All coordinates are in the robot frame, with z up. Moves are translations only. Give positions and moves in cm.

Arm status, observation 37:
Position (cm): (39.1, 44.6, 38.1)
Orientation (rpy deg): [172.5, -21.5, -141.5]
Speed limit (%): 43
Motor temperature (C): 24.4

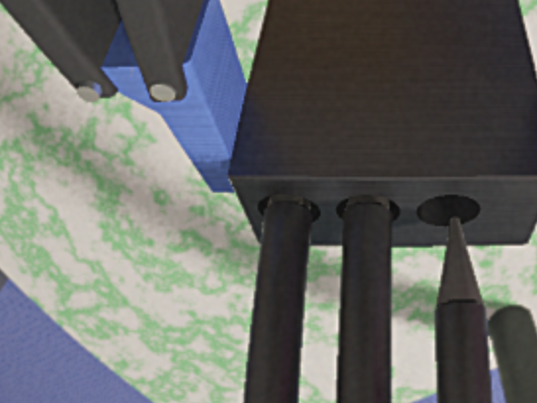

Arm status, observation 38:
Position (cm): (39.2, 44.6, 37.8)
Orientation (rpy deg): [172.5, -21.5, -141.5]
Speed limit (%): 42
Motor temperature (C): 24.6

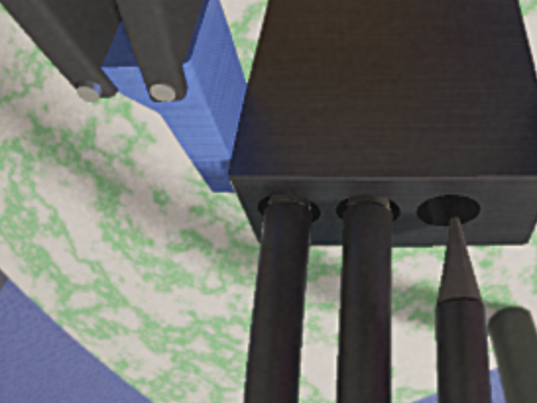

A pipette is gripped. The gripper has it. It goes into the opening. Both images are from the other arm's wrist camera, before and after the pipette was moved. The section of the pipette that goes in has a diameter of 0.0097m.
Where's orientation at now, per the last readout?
[172.5, -21.5, -141.5]
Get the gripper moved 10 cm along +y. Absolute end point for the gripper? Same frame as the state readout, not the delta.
(39.2, 54.6, 37.8)
